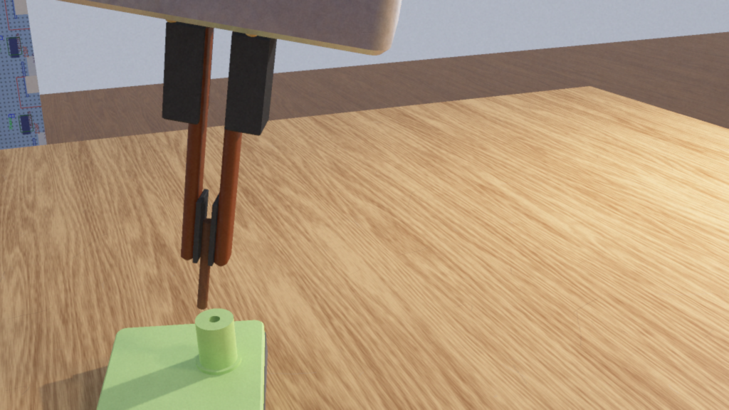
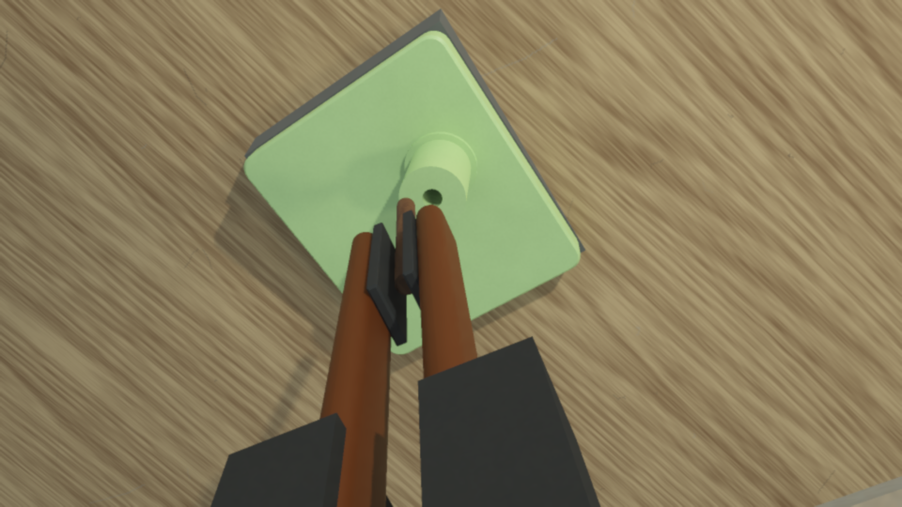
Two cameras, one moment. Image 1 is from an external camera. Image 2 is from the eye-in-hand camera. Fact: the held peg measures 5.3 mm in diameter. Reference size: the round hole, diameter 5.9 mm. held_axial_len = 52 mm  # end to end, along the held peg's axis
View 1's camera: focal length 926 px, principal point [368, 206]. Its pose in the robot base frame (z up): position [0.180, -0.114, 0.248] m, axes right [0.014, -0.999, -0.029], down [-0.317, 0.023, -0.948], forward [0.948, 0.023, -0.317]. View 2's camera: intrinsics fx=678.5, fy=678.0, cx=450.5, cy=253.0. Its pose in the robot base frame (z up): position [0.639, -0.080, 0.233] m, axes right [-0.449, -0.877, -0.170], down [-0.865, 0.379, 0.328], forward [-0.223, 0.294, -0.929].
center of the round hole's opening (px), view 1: [214, 319]
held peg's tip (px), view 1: [202, 307]
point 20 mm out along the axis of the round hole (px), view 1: [210, 286]
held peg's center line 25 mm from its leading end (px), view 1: [205, 266]
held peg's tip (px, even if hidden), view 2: [406, 205]
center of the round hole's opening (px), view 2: [432, 198]
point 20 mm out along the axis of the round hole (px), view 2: [424, 227]
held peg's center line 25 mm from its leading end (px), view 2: [406, 238]
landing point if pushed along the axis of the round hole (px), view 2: [408, 198]
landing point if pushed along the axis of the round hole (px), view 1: [203, 315]
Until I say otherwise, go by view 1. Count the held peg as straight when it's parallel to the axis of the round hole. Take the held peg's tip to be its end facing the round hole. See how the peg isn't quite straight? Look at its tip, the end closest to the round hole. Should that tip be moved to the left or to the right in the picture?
Right
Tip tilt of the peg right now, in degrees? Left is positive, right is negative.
+9°
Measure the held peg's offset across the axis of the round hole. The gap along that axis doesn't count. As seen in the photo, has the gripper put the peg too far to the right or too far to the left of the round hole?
It has put it too far to the left.
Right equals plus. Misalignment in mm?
-5.5 mm
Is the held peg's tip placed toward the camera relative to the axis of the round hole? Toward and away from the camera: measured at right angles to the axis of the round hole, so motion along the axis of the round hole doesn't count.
no
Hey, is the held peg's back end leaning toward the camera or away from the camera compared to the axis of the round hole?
toward
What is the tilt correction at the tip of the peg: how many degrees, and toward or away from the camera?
3° toward the camera
